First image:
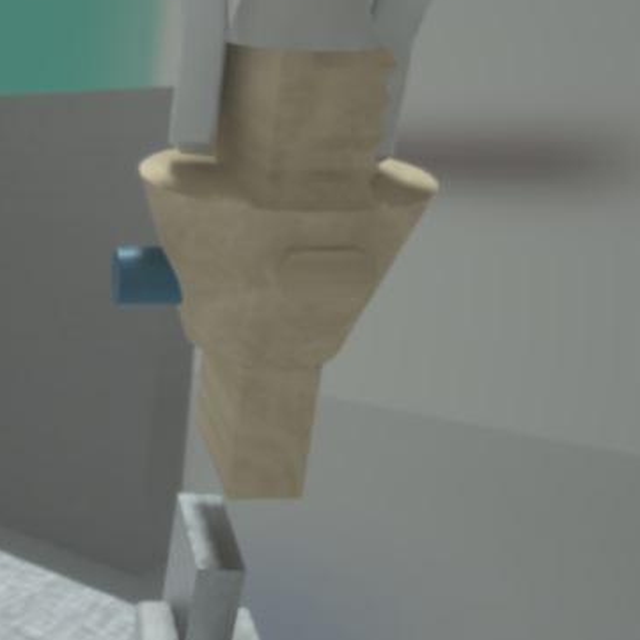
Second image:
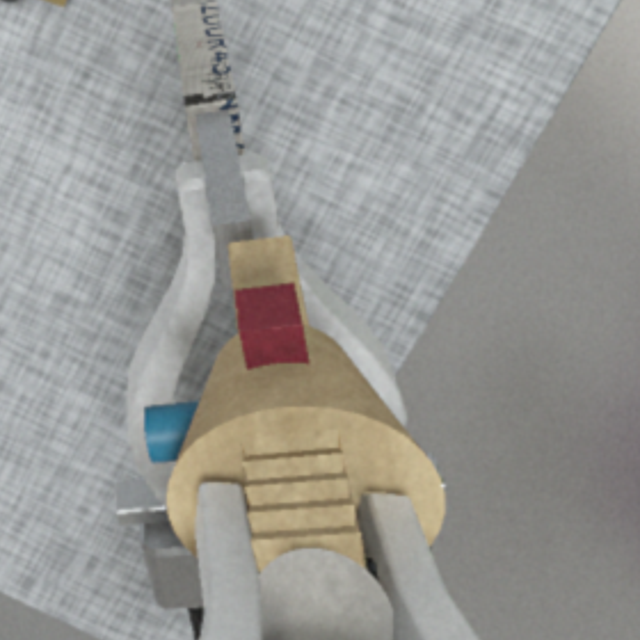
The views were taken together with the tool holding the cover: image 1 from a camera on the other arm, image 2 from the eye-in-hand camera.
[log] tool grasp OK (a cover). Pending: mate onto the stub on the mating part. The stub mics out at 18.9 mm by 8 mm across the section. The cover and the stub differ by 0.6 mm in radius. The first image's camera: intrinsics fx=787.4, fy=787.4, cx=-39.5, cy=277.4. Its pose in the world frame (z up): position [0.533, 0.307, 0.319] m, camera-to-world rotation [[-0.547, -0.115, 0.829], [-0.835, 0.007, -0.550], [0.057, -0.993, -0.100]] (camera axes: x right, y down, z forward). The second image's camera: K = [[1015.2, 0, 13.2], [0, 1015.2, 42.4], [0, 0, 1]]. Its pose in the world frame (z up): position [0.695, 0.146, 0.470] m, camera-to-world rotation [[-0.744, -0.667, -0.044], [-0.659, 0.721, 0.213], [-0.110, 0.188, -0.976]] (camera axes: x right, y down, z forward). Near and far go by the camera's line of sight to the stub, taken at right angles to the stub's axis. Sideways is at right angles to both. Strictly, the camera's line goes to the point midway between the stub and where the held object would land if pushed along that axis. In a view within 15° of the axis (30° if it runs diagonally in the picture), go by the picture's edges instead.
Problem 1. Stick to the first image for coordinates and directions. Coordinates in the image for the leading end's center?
x=244, y=458
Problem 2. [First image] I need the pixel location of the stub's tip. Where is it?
x=209, y=529
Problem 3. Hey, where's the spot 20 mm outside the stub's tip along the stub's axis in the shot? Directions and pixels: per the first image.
x=225, y=438
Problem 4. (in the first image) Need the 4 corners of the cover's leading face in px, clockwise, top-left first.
x=193, y=423, x=259, y=423, x=303, y=500, x=226, y=499
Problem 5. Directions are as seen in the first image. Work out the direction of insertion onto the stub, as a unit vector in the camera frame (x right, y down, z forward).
[0.00, 0.91, 0.43]
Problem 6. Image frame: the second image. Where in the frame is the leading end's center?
x=267, y=284
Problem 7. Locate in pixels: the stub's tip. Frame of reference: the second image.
x=236, y=256
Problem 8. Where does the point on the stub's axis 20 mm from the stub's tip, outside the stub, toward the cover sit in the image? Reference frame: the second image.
x=248, y=327
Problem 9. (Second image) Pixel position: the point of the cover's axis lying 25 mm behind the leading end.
x=282, y=378
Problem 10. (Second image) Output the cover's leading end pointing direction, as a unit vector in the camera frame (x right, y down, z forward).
[0.11, -0.46, 0.88]
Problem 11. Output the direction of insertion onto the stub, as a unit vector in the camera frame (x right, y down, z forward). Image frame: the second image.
[0.07, -0.51, 0.86]
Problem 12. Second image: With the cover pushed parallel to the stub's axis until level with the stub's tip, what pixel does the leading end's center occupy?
x=258, y=240
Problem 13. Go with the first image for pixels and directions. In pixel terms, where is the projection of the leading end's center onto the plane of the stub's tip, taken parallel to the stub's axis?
x=233, y=516
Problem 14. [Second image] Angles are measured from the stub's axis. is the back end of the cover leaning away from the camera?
no
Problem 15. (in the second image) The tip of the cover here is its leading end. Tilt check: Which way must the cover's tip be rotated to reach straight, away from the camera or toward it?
The tip must be rotated 4° toward the camera.
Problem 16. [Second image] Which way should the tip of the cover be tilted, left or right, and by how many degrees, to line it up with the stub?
Left, 2 degrees
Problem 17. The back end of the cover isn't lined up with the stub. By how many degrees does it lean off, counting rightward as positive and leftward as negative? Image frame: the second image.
-2°
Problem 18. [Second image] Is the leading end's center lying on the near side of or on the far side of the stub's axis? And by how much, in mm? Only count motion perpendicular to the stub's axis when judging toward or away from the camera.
Near side, 4 mm
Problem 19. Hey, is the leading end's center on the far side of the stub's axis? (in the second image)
No
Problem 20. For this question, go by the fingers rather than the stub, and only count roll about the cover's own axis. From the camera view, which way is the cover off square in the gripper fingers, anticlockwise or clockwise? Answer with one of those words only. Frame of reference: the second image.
anticlockwise
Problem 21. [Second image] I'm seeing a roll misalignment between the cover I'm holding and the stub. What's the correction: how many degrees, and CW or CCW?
2° CW
